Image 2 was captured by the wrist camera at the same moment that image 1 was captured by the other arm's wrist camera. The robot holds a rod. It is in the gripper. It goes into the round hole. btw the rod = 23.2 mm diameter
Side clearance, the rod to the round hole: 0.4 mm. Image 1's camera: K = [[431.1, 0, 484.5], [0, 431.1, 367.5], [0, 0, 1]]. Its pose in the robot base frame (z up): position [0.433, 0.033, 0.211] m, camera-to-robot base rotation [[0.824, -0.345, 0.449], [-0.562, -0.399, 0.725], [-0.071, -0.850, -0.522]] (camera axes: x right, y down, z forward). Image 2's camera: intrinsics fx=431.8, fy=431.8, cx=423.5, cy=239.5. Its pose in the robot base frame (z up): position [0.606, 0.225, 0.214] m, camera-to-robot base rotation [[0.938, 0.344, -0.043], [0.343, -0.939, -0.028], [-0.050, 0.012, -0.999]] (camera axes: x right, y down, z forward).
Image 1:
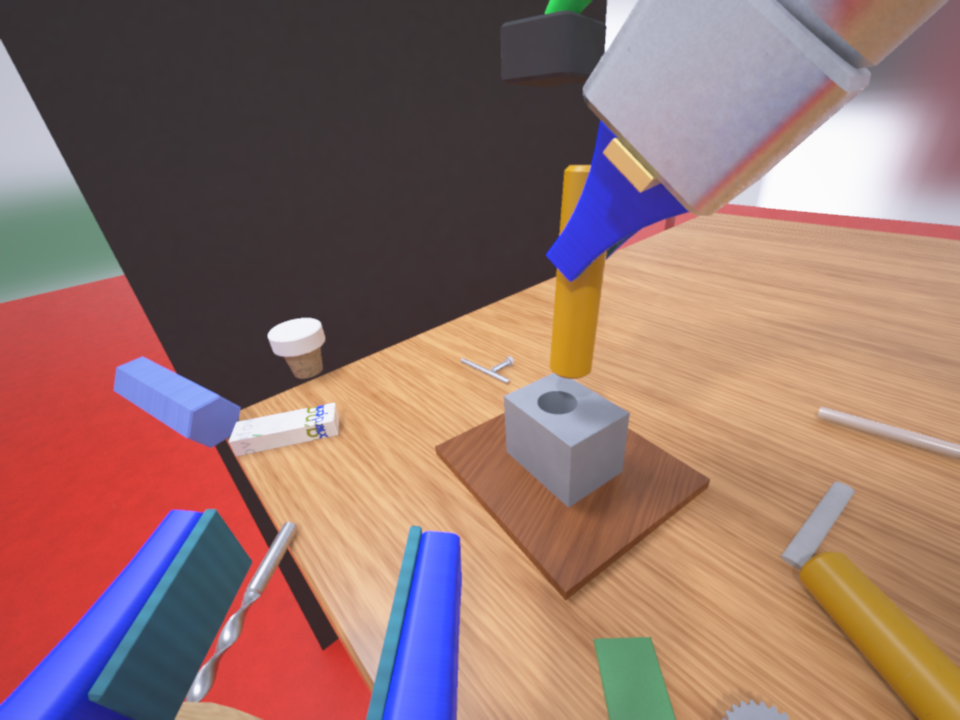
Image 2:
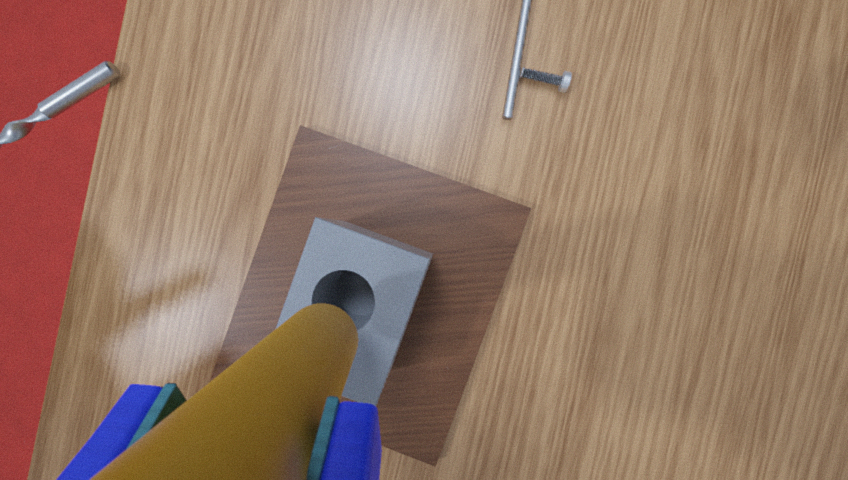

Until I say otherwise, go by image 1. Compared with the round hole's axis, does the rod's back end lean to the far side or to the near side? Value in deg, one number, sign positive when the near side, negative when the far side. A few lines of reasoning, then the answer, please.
If it were straight, the rod would be seen about 58° from end-on
It's seen about 63° from end-on
Its back end leans 63 - 58 = 5° to the far side, so its tip points to the near side
Answer: -5

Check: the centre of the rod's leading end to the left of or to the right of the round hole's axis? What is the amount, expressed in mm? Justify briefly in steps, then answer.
Tip at (569, 371), round hole at (557, 402)
Gap along the axis ≈ 25.1 mm
Pushed straight in, it lands at (568, 406)
Its miss has a component of 11.4 px right
Scale that way ≈ 1.7 px/mm
Offset = 11.4 / 1.7 = 6.7 mm
Answer: 6.7 mm right

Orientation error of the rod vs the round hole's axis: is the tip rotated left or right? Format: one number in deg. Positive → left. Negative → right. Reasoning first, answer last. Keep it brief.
Tip at (569, 371)
50 mm back along its center line: (578, 283)
If it were straight, that would be at (573, 286)
The difference has a component of 5.8 px right
At about 2.02 px/mm, that's 5.8 / 2.02 = 2.9 mm
Its back end leans asin(2.9 / 50) = 3° that way, so its tip points left
Answer: 3

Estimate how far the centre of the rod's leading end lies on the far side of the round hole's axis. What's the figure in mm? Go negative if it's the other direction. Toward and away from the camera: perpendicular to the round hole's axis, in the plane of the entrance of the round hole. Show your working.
Image 1: tip at (569, 371), round hole at (557, 402)
Image 2: tip at (322, 338), round hole at (343, 301)
Let g be the gap along the axis, d the offset away from image 1's camera, and s the offset to the right in image 1
s ≈ 6.7 mm
In image 1 it looks 17.7 mm out along the axis: 0.81 g + 0.59 d - 0.01 s = 17.7
In image 2 it looks 11.7 mm out along the axis: 0.28 g - 0.95 d + 0.12 s = 11.7
Solving: g = 24.9 mm, d = -4.1 mm
Answer: -4.1
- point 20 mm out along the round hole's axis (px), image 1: (557, 374)
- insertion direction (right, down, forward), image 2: [0.05, -0.01, 1.00]
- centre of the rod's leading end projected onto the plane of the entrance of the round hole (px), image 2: (341, 322)

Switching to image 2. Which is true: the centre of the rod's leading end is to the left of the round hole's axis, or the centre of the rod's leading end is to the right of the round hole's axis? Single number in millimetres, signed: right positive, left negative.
-0.8
